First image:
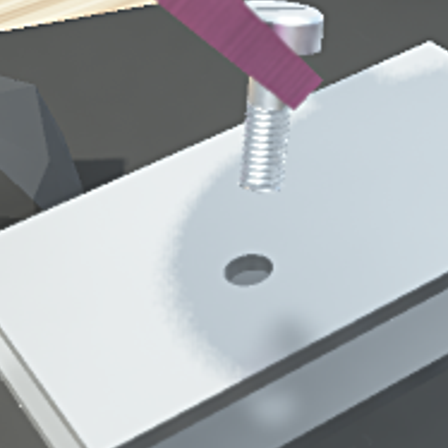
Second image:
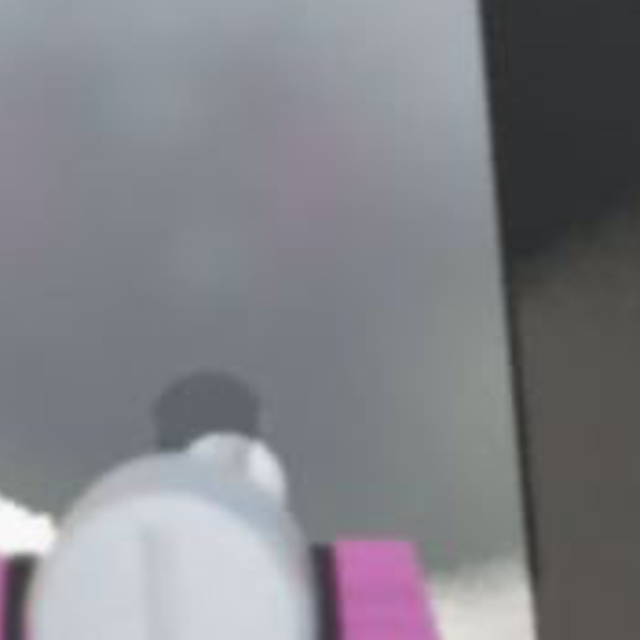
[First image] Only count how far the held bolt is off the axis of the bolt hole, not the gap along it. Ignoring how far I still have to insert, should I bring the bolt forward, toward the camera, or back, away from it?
I should bring it forward.
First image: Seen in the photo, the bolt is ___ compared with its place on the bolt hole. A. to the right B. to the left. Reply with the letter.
A
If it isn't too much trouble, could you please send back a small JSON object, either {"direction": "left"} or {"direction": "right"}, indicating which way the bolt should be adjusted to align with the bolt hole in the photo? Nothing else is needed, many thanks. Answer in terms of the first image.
{"direction": "left"}
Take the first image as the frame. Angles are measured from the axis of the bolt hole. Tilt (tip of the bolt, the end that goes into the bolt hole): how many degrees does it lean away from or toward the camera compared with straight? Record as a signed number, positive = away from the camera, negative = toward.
-15.0°
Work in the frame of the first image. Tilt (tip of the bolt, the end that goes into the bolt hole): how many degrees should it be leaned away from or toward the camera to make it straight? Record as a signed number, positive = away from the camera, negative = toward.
15.0°
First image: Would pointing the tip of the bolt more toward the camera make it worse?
Yes
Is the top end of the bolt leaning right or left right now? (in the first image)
Right
